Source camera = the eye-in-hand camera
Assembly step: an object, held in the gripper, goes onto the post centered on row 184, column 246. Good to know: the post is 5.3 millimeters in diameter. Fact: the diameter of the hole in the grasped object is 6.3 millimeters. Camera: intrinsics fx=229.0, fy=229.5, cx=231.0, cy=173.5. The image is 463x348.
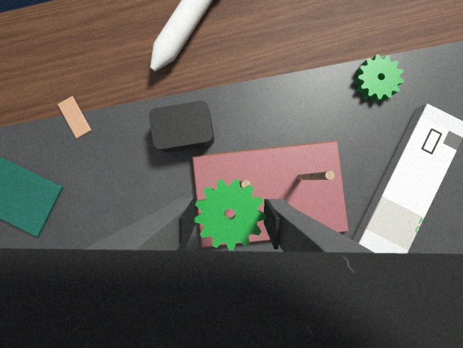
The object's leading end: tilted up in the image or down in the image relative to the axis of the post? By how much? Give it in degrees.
1° up
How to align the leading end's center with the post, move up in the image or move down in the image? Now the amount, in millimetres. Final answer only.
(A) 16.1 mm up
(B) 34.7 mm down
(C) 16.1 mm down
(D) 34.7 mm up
A
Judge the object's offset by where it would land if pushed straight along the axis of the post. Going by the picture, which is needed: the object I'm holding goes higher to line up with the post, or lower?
higher
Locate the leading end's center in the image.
(230,212)
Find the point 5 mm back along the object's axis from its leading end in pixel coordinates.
(229,213)
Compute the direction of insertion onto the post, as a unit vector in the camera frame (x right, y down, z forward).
[0.00, 0.03, 1.00]
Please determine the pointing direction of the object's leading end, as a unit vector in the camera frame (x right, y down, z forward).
[0.03, 0.02, 1.00]
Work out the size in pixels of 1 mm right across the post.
1.7
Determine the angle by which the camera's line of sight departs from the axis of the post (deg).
4
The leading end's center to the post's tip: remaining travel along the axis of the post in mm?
Can't tell exactly when looking along the axis: roughly 0 to 8 mm. A side view would settle it.
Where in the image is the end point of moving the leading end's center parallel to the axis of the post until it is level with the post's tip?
(230,211)
